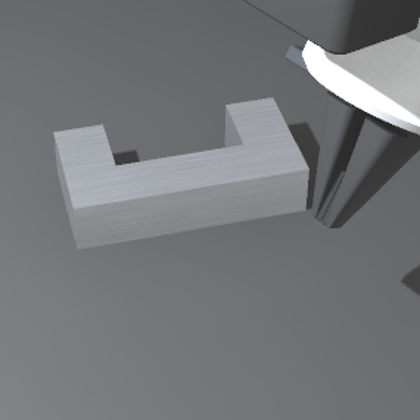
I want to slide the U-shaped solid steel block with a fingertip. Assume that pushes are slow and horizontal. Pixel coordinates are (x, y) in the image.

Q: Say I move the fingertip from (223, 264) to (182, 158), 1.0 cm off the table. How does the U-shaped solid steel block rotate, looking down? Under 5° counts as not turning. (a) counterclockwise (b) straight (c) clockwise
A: a
